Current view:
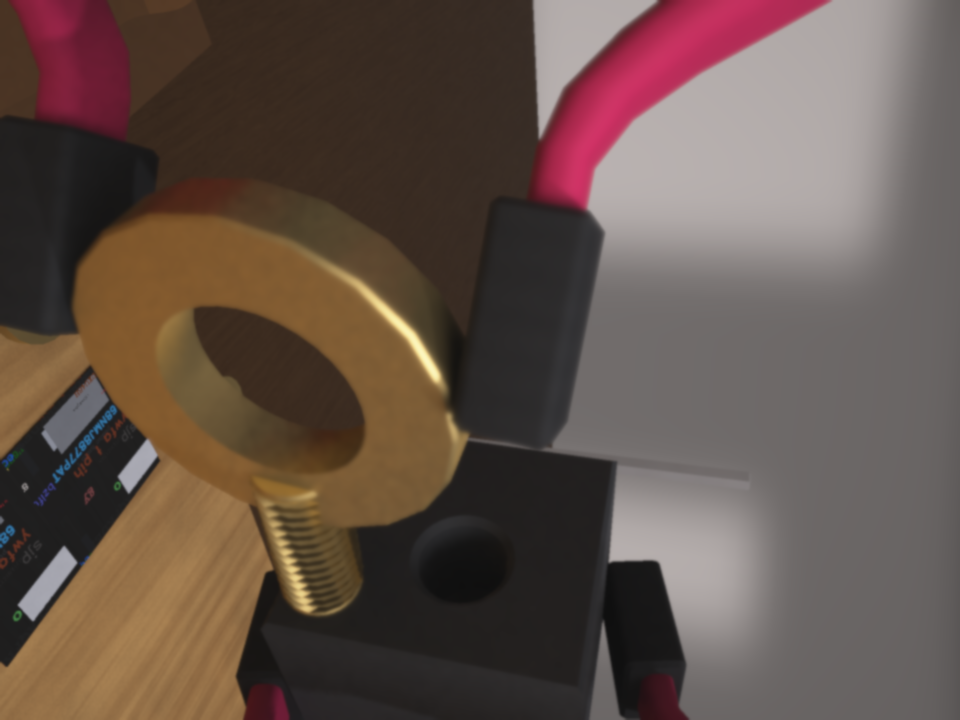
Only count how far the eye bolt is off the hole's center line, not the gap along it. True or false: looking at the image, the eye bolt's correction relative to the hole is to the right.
True

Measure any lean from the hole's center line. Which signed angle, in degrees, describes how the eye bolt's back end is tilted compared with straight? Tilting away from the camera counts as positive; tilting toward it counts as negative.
-2°

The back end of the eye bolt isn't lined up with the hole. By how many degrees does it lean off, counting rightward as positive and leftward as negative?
+4°
